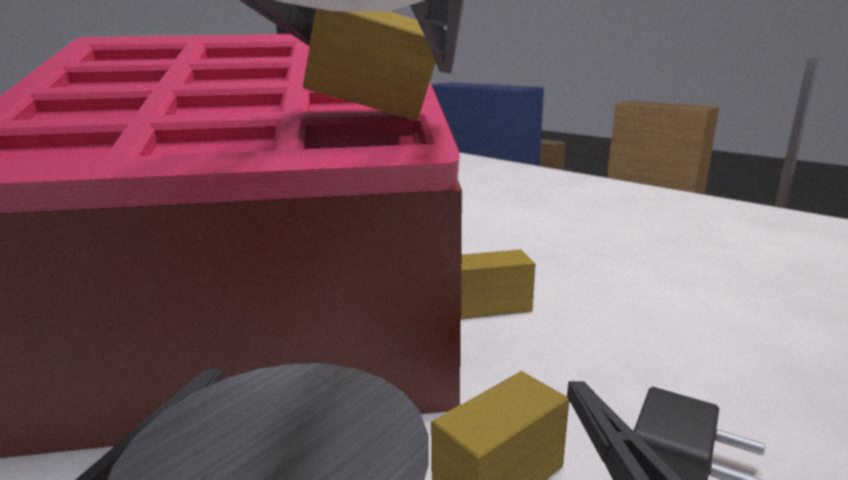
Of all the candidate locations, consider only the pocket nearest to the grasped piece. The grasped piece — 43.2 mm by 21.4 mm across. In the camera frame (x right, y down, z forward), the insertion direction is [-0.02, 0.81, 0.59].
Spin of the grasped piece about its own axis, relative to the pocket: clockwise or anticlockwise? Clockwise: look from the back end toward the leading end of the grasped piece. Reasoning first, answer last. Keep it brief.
Across its leading end, its midline runs from (309, 80) to (416, 111)
Matched to the pocket, that would run from (308, 83) to (416, 108)
So it's rolled about 9° clockwise
So: Clockwise
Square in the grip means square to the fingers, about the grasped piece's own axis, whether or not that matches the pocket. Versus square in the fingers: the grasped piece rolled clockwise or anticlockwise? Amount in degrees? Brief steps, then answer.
Across its leading end, its midline runs from (309, 80) to (416, 111)
Square in the fingers, that would run from (313, 77) to (414, 115)
So it's rolled about 14° anticlockwise
So: Anticlockwise, 14°
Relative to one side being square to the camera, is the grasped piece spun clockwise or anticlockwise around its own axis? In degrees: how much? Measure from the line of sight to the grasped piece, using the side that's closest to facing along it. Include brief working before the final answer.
Across its leading end, its midline runs from (309, 80) to (416, 111)
Square to the camera, that would run from (308, 80) to (416, 111)
So it's rolled about 1° clockwise
So: Clockwise, 1°
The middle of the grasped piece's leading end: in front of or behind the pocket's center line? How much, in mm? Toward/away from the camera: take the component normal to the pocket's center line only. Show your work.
Leading end at (363, 96), pocket at (365, 130)
Gap along the axis ≈ 8.9 mm
Pushed straight in, it lands at (364, 118)
Its miss has a component of 12.3 px away from the viewer
Scale that way ≈ 1.09 px/mm
Offset = 12.3 / 1.09 = 11.3 mm
So: Behind, 11.3 mm
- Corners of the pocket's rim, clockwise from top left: (305, 120), (420, 116), (429, 141), (302, 146)
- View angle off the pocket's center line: 65°
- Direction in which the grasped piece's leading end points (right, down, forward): [-0.29, 0.80, 0.52]
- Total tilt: 16°
